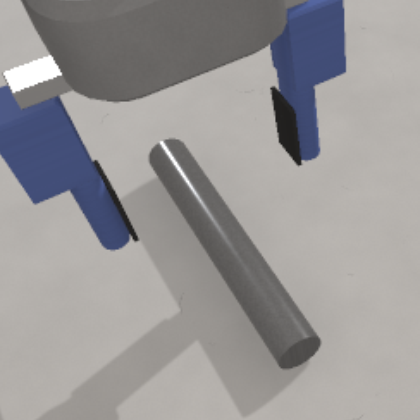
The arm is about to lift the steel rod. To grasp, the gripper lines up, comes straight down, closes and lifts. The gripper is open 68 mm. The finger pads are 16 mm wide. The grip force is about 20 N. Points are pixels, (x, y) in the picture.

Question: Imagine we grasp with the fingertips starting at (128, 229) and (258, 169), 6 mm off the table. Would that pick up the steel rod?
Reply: Yes.
